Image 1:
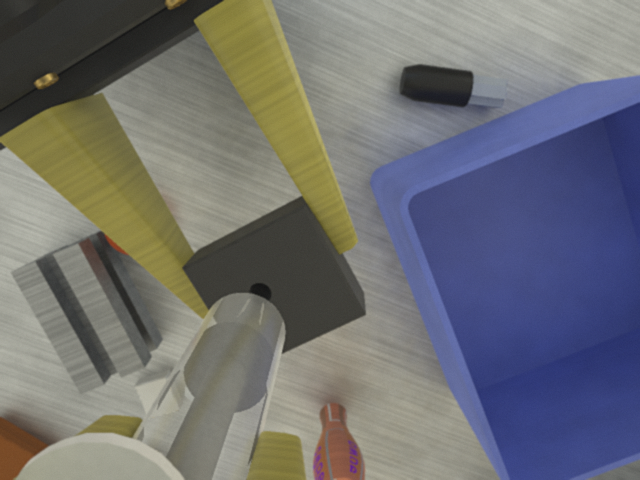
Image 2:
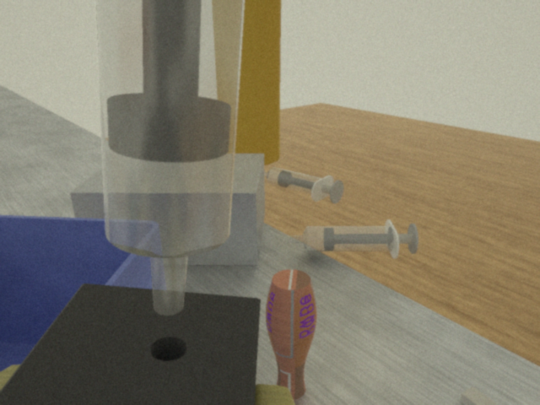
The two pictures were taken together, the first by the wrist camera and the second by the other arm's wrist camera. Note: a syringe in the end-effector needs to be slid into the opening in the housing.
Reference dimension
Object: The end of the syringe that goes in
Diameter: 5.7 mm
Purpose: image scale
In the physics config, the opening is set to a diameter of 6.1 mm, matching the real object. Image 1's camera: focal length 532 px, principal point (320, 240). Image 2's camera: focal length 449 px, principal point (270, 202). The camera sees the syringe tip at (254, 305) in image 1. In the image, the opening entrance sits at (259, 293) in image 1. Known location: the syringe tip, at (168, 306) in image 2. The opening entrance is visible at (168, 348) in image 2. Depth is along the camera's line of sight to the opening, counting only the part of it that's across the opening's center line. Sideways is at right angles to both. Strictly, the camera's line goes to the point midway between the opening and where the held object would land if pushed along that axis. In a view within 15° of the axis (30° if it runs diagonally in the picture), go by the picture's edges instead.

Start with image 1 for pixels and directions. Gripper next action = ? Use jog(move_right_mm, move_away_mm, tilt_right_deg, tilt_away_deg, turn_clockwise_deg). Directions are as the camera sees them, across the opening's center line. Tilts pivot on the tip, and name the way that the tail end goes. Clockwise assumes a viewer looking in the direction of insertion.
jog(0.0, 0.1, 0, 0, 0)
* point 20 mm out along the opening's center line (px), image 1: (246, 327)
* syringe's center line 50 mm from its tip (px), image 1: (202, 435)
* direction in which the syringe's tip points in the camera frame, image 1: [0.05, -0.28, 0.96]
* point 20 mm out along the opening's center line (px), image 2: (170, 240)
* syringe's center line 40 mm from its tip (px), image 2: (171, 42)
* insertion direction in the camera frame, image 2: [-0.09, 0.93, 0.35]
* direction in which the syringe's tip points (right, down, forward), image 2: [-0.09, 0.93, 0.36]
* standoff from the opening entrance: 8 mm
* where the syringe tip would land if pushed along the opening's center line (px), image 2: (168, 348)
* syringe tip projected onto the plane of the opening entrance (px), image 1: (260, 293)
